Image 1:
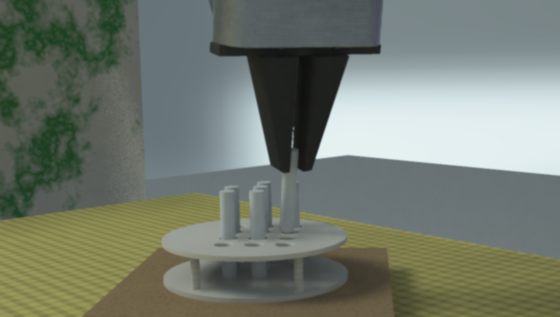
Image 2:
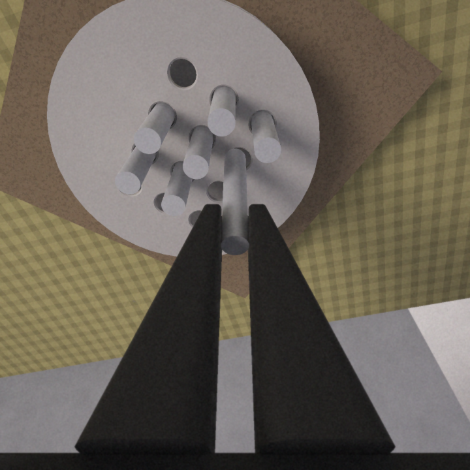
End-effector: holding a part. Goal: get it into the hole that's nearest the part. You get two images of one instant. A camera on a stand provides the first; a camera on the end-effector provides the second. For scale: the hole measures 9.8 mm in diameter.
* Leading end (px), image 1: [286, 230]
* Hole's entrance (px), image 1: [290, 231]
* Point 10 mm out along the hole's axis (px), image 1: [290, 215]
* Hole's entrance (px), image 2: [239, 160]
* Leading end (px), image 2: [235, 156]
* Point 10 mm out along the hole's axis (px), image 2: [239, 170]
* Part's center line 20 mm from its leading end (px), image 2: [235, 186]
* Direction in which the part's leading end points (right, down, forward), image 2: [0.00, -0.70, 0.71]
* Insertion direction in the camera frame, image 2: [0.00, -0.57, 0.82]
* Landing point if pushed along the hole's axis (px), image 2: [235, 156]
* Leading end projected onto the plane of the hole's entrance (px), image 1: [286, 231]
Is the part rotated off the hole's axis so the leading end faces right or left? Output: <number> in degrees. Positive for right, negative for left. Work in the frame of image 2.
0
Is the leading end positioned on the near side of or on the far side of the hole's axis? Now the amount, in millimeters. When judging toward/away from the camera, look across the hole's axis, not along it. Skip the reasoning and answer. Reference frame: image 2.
1.7 mm to the near side
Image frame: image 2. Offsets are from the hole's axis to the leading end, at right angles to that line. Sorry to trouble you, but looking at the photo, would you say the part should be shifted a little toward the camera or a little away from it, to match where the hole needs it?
away
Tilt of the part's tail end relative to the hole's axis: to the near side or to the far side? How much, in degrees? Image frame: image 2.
10° to the far side
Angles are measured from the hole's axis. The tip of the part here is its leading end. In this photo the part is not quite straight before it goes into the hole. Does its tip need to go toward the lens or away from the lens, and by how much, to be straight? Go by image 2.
Away from the lens, 10°
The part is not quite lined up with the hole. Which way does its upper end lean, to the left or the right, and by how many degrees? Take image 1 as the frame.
To the right, 4°
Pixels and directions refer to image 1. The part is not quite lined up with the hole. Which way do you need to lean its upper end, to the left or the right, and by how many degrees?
To the left, 4°
